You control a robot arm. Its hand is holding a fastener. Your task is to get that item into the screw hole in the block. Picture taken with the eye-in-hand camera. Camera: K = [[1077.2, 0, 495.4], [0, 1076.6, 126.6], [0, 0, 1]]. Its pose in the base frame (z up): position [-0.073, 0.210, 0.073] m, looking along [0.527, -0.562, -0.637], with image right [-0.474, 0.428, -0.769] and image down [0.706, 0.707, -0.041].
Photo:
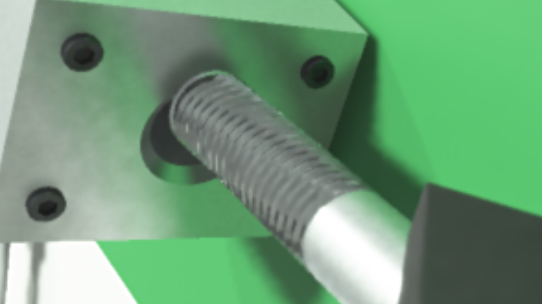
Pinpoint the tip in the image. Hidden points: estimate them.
(208, 108)

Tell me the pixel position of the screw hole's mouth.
(199, 135)

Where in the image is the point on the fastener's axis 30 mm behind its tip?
(340, 229)

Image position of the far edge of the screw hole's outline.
(219, 164)

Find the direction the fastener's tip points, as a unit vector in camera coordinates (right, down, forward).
[-0.61, -0.40, 0.69]

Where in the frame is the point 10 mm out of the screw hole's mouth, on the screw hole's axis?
(231, 182)

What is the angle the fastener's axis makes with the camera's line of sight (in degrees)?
34 degrees

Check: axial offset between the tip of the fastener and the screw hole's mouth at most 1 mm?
Yes

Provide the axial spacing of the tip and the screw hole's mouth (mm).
0.8 mm

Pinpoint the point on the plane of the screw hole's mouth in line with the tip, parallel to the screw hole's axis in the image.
(206, 104)

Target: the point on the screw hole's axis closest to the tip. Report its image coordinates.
(202, 138)

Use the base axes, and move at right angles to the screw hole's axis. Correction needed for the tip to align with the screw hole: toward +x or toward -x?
+x

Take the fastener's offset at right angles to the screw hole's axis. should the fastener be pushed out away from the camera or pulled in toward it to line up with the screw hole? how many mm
pushed out away from the camera, 3.2 mm

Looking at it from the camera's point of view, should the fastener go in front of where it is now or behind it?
behind

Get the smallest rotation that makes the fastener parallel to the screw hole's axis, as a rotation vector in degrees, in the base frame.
[2, 1, -7]

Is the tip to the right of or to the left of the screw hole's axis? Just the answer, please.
Right

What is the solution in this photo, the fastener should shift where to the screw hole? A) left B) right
A

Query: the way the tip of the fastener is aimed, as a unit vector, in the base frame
[0.37, -0.93, 0.04]

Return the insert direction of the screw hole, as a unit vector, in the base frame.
[0.25, -0.97, 0.00]

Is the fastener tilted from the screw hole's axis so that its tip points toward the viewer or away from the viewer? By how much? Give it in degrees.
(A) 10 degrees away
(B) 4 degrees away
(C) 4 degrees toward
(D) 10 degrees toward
B

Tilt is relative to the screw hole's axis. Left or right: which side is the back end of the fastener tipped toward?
Right

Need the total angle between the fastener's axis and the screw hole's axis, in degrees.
8 degrees
